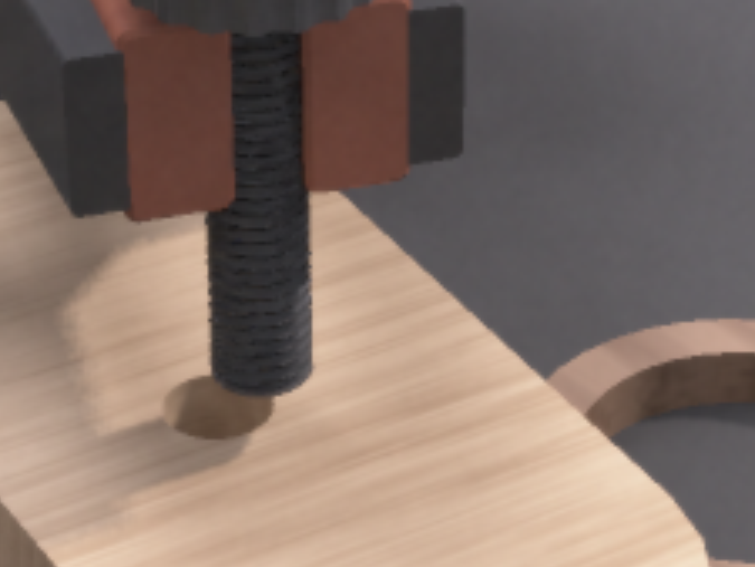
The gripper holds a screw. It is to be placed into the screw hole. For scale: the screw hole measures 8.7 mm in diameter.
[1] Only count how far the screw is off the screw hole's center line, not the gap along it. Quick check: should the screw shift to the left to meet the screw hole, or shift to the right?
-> It should shift to the left.
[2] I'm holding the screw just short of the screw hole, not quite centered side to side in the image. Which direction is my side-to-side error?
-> Rightward.
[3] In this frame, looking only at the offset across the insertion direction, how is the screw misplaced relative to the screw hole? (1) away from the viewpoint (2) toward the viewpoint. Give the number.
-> 2
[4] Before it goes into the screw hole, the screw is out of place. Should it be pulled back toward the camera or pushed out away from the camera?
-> Pushed out
